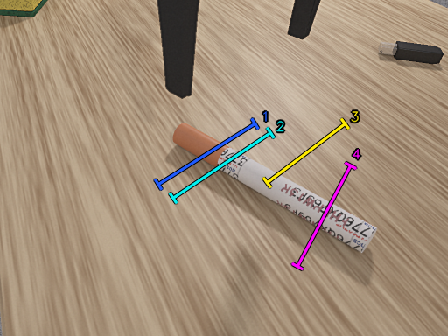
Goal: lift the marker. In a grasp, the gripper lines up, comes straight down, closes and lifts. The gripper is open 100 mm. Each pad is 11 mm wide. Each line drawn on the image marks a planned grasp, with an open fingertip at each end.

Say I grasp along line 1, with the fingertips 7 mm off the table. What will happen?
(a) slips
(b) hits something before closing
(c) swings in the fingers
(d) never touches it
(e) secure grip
e
